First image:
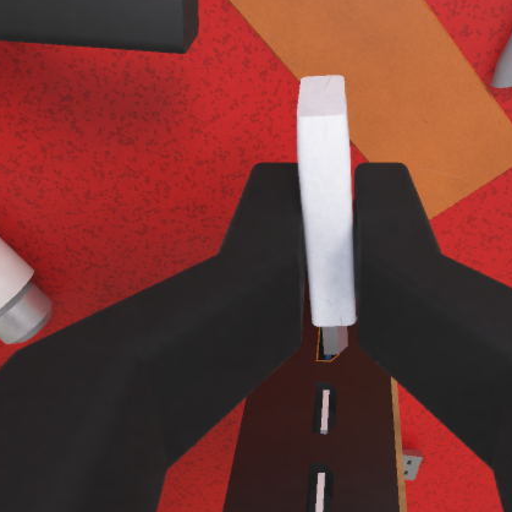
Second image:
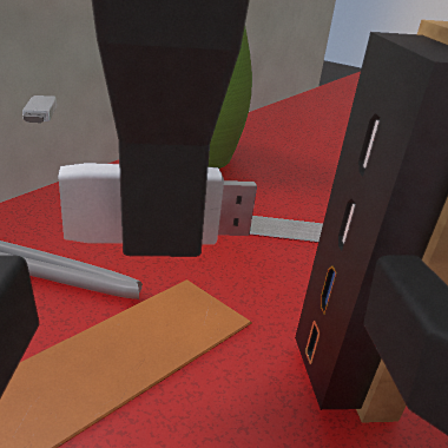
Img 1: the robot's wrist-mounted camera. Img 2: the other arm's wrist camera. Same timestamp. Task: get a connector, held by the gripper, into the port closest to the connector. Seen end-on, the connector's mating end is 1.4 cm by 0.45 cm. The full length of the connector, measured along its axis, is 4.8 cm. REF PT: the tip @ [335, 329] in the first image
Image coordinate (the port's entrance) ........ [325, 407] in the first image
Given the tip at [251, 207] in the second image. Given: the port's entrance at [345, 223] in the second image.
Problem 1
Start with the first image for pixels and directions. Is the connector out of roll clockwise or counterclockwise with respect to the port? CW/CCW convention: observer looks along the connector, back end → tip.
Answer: Counterclockwise
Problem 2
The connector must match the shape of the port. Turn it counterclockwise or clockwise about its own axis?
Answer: Clockwise
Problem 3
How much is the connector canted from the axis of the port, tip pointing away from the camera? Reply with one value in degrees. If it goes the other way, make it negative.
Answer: +1
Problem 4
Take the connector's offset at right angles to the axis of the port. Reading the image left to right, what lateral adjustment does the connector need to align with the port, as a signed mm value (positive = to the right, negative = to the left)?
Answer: -2.2 mm
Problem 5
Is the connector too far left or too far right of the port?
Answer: right
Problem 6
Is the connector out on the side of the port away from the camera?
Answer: No
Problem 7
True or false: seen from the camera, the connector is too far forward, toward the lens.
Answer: True
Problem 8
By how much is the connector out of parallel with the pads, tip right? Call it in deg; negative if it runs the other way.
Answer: +3
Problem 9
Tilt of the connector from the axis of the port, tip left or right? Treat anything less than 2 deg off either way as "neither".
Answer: Right
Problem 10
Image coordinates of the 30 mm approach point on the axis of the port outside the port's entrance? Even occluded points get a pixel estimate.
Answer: [324, 301]
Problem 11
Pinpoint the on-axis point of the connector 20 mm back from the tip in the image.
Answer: [330, 245]
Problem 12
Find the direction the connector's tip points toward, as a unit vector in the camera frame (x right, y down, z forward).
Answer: [0.05, 0.84, 0.54]
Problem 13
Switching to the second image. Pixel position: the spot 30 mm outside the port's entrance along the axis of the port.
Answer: [235, 221]
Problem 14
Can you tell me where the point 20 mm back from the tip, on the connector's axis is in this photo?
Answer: [175, 206]
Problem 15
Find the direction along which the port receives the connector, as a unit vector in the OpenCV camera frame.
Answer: [0.99, 0.00, 0.11]
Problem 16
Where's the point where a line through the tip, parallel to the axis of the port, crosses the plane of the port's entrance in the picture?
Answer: [345, 210]
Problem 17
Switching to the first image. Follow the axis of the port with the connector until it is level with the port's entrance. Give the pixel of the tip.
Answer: [335, 417]
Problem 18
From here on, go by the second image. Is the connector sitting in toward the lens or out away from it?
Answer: out
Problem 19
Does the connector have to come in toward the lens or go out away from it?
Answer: in
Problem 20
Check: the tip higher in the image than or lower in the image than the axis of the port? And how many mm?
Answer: 3.7 mm higher
